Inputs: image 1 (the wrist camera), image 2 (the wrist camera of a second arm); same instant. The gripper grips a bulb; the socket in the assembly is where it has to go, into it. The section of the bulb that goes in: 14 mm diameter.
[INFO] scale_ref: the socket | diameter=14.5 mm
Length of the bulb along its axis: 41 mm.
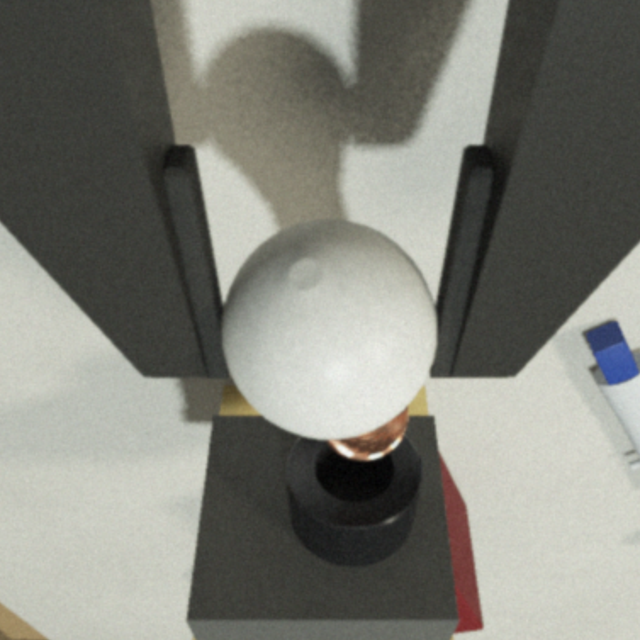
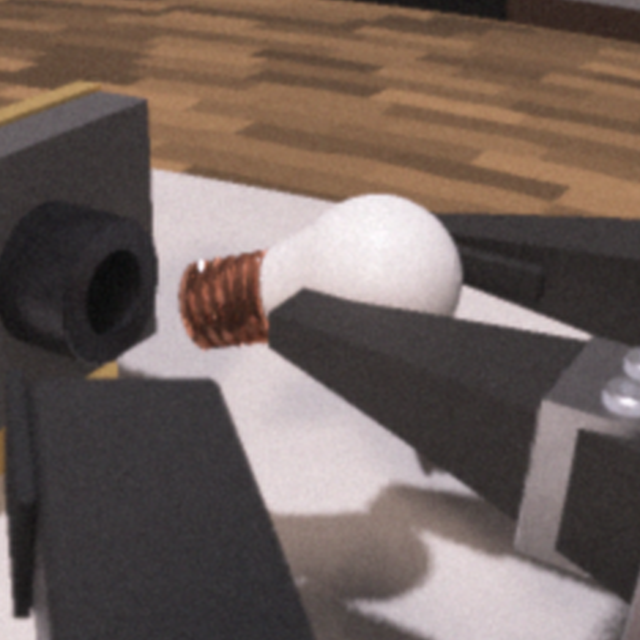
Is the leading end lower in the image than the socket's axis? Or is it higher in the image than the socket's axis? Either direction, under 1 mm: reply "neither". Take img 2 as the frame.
Higher
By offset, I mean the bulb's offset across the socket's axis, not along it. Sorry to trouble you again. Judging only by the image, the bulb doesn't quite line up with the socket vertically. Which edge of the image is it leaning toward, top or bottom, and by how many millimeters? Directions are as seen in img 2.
Top, 1.8 mm
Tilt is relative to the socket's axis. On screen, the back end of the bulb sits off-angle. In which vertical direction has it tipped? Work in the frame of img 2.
Up
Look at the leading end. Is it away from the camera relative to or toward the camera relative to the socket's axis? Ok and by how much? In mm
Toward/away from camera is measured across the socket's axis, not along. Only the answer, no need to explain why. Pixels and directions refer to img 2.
Toward, 2.1 mm
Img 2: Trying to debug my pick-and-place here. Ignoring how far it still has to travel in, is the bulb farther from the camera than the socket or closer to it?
Closer
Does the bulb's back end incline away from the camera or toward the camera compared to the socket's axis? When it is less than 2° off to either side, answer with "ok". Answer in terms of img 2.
ok
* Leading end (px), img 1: [364, 419]
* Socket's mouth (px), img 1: [354, 468]
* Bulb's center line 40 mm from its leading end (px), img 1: [308, 280]
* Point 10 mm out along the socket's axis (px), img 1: [356, 434]
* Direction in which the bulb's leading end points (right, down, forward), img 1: [0.19, 0.26, 0.95]
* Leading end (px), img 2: [199, 306]
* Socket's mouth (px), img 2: [114, 292]
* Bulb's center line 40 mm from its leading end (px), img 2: [450, 270]
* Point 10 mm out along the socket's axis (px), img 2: [163, 307]
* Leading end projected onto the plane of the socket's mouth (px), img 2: [110, 279]
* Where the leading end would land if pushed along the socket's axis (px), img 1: [359, 480]
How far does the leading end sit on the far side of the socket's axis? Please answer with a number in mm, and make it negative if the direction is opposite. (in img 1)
-2.6
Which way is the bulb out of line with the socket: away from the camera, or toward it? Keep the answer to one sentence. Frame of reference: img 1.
It is out of line toward the camera.
